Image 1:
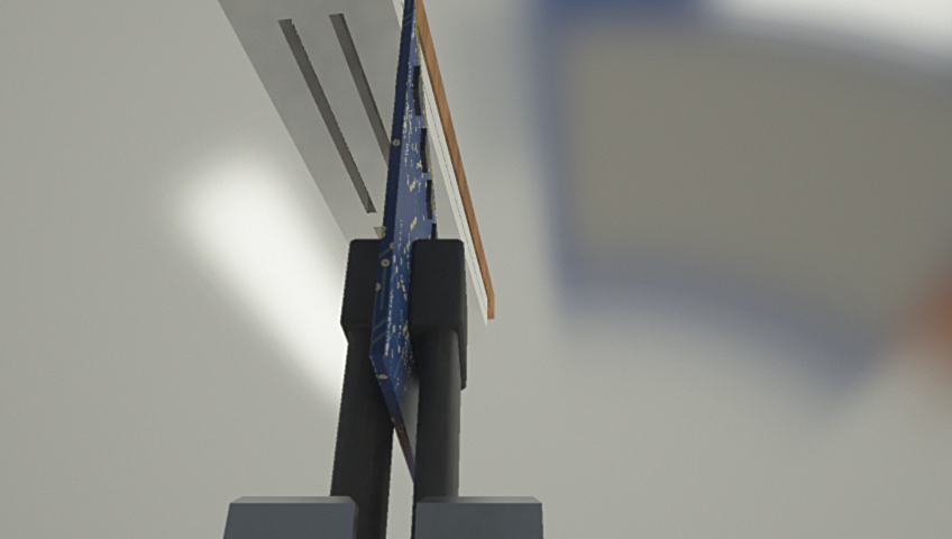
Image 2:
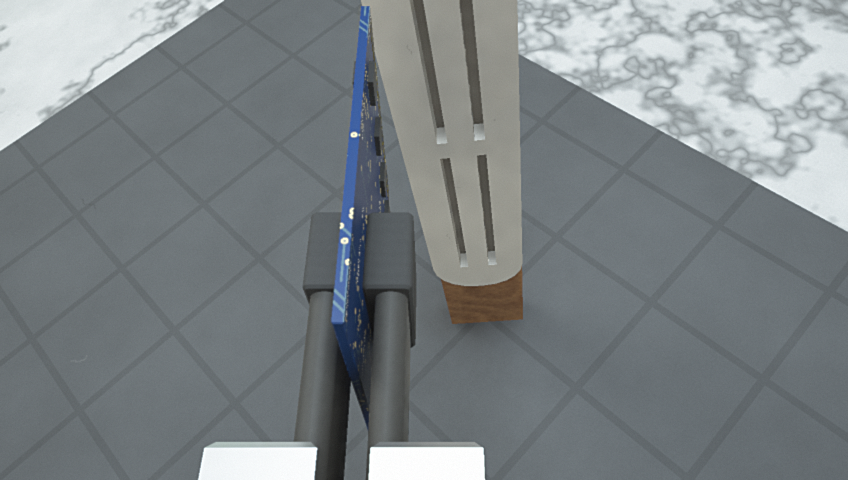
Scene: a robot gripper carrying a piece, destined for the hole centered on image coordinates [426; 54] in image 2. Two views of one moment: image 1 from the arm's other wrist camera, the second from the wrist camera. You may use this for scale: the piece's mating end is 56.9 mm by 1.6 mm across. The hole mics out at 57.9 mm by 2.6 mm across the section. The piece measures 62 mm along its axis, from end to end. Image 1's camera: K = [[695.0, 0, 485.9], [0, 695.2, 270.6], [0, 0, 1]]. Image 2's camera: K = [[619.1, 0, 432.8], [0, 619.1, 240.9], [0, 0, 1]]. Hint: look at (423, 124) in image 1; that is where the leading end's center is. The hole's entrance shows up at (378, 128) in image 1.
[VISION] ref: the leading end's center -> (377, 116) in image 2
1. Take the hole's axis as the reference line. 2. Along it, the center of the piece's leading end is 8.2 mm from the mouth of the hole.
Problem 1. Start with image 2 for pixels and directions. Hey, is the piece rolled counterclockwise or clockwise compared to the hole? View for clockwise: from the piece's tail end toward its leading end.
Clockwise
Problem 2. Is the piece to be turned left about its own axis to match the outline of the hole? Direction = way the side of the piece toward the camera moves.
Yes
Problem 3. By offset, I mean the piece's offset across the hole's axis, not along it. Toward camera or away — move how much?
10.6 mm toward the camera.
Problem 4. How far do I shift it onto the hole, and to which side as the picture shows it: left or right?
10.1 mm to the right
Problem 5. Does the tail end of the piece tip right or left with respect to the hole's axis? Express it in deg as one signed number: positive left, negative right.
1
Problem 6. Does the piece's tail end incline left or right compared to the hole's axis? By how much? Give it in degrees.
Left, 1°
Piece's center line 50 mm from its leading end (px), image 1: (407, 361)
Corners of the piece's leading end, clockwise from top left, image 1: (404, 1), (415, 1), (436, 210), (429, 210)
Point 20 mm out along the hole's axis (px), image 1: (368, 203)
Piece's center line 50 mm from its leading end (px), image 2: (364, 326)
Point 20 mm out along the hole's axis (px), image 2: (426, 124)
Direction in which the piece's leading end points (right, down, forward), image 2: [0.00, -0.85, 0.53]
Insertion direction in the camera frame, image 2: [-0.01, -0.85, 0.53]
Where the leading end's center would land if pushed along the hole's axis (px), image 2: (378, 89)
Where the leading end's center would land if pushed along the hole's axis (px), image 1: (425, 93)
